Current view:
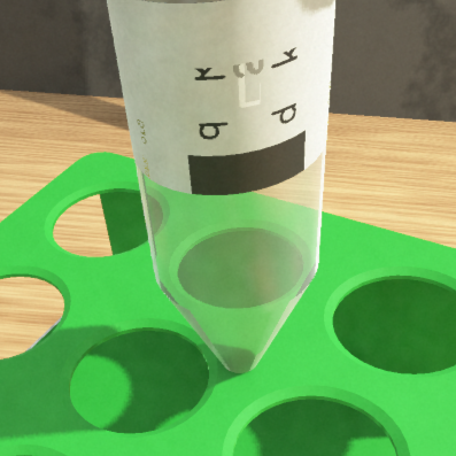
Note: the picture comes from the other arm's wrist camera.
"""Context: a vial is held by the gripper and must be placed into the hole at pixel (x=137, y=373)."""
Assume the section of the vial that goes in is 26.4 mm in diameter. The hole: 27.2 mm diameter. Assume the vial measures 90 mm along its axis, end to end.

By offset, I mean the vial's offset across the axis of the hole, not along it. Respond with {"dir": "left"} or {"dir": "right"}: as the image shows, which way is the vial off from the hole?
{"dir": "right"}
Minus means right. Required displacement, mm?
20 mm
